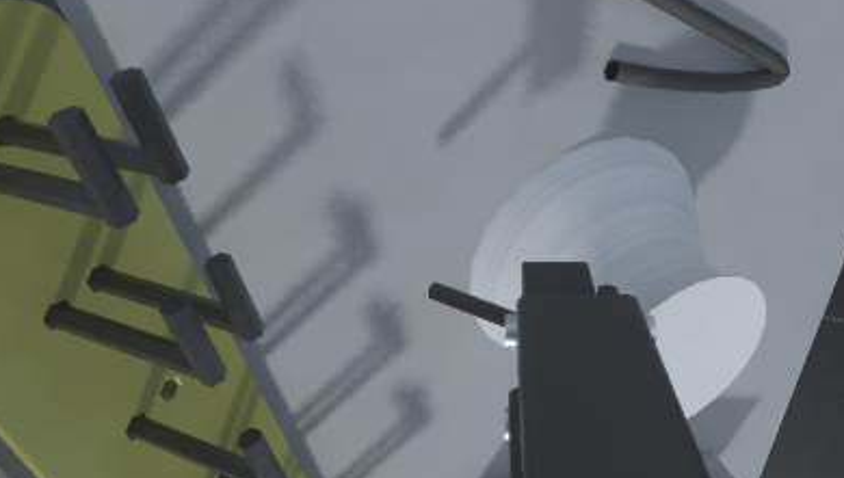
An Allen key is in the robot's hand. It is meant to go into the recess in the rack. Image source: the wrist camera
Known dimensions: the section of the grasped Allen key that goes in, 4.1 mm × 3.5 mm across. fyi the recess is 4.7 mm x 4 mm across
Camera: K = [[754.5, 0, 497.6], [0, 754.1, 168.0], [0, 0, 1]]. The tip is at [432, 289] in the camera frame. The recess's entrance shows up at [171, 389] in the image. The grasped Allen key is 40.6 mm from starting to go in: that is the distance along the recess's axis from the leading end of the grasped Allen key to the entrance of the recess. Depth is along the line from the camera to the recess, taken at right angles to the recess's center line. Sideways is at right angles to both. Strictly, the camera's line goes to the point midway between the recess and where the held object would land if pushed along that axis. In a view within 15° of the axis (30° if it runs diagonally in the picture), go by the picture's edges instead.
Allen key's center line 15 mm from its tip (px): [492, 312]
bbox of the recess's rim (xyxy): [161, 378, 179, 400]
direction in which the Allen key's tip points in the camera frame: [-0.84, -0.23, 0.49]
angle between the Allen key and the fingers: 57 deg
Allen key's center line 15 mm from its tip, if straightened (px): [496, 306]
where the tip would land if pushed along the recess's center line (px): [280, 251]

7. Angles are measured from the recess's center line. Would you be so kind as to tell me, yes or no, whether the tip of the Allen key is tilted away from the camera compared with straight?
Yes

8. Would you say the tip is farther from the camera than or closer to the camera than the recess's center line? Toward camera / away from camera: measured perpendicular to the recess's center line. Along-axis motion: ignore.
farther

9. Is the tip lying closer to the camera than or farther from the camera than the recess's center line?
farther

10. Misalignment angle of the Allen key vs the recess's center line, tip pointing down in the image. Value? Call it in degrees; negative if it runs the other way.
-6

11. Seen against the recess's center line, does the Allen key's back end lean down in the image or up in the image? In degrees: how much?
down, 6 deg

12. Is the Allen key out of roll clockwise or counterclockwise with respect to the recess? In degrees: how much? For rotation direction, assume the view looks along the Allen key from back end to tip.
Hard to tell from this view: probably between 42 deg clockwise and 8 deg clockwise. A closer look or another angle would help.
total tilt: 7 deg
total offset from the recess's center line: 37.6 mm
